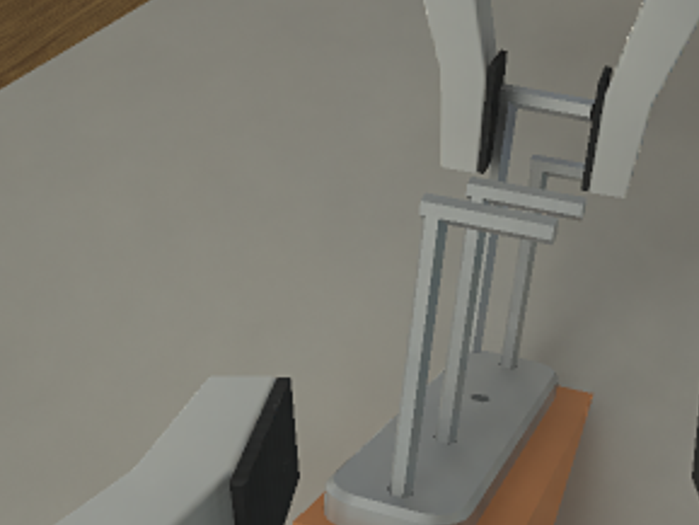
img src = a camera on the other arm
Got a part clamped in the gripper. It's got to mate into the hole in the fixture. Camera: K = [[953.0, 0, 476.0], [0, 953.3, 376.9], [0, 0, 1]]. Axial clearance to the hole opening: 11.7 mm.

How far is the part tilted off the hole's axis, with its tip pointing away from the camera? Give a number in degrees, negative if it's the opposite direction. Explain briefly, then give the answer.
If it were straight, the part would be seen about 72° from end-on
It's seen about 72° from end-on
Its back end leans 72 - 72 = 0°
=> 0
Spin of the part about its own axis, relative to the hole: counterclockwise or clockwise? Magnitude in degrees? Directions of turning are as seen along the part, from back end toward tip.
Can't tell exactly from this view: somewhere between 62° clockwise and 3° clockwise. A closer look or another angle would help.
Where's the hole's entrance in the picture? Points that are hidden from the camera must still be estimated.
(480, 398)
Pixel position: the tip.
(472, 350)
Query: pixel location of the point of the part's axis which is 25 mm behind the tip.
(486, 252)
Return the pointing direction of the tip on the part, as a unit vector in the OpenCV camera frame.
[-0.14, 0.93, 0.34]
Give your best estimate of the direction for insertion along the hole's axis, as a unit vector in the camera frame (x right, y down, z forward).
[-0.14, 0.93, 0.34]
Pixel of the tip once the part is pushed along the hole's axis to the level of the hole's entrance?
(466, 394)
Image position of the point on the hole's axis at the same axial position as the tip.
(487, 354)
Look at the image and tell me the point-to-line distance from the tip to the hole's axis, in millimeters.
3.9
